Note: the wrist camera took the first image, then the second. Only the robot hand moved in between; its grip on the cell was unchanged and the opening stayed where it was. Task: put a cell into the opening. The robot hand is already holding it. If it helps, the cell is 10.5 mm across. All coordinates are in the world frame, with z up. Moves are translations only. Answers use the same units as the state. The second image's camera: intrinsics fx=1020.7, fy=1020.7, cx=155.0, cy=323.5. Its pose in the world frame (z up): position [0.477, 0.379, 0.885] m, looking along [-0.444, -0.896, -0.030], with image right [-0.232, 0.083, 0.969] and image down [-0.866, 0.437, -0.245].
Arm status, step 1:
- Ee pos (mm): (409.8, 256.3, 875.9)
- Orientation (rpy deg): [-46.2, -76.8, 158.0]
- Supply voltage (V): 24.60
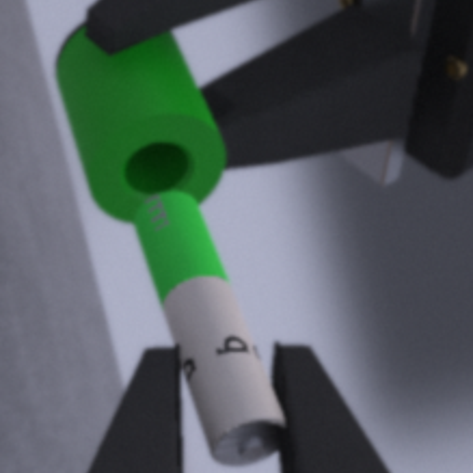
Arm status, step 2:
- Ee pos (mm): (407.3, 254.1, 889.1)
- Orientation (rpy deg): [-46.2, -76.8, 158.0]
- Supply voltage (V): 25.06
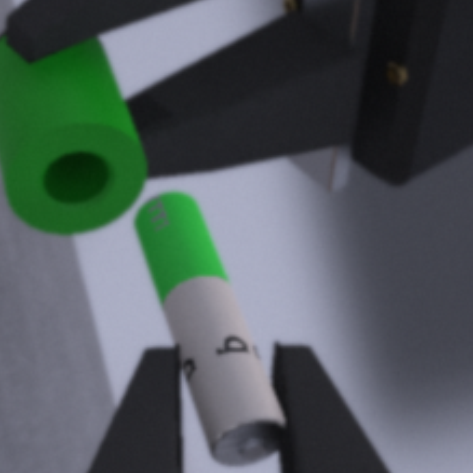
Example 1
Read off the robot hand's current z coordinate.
889.1
